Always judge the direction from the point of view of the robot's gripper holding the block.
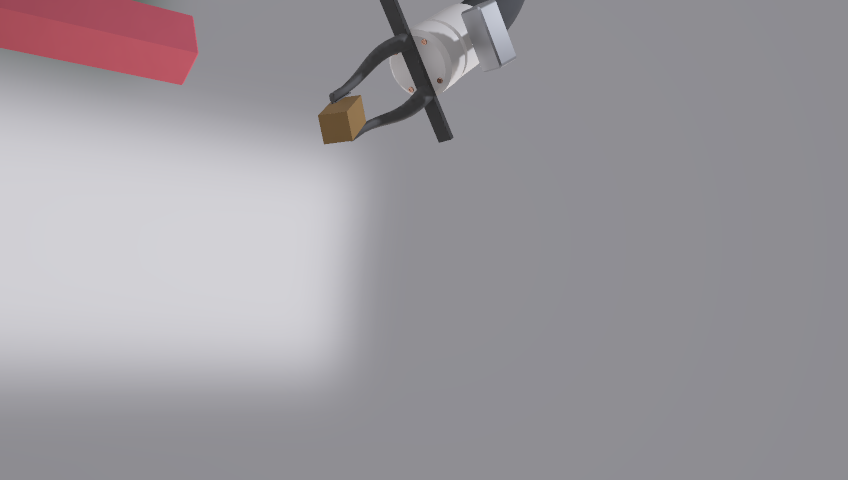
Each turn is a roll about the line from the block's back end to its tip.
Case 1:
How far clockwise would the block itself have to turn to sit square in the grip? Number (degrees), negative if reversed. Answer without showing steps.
+13

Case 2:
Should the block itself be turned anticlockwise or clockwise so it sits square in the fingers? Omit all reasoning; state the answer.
clockwise
